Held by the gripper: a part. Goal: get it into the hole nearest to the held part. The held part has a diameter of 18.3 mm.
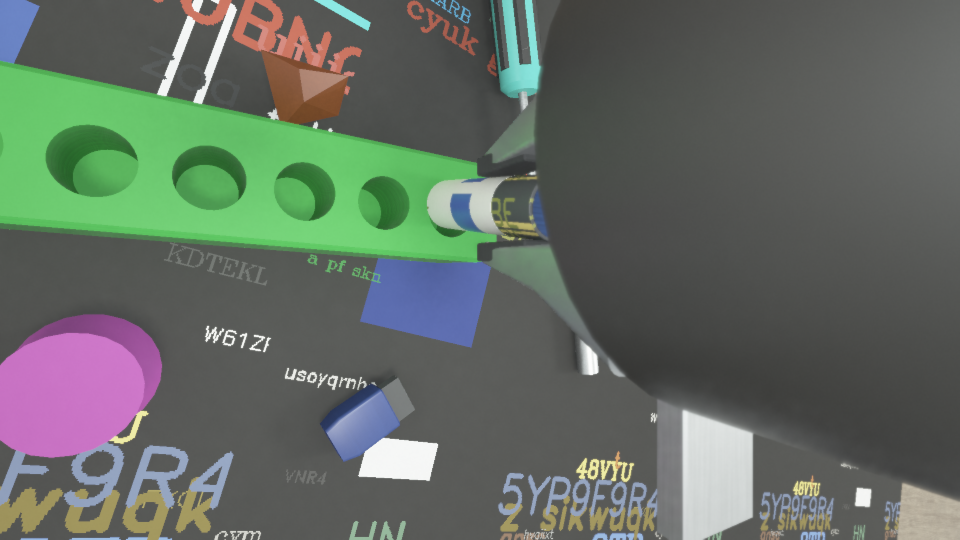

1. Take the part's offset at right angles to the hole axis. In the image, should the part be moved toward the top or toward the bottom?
Bottom

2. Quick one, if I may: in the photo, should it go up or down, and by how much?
Down, 3 mm

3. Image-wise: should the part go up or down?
Down

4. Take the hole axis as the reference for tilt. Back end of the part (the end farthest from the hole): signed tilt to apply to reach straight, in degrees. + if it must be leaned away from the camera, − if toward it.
3°

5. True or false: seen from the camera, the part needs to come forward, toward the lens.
False

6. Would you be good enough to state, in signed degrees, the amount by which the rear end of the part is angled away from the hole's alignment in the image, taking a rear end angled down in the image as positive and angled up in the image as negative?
+7°

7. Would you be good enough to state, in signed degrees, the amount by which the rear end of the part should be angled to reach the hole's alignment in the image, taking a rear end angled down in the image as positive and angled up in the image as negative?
-7°

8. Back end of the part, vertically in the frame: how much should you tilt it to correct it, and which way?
7°, up
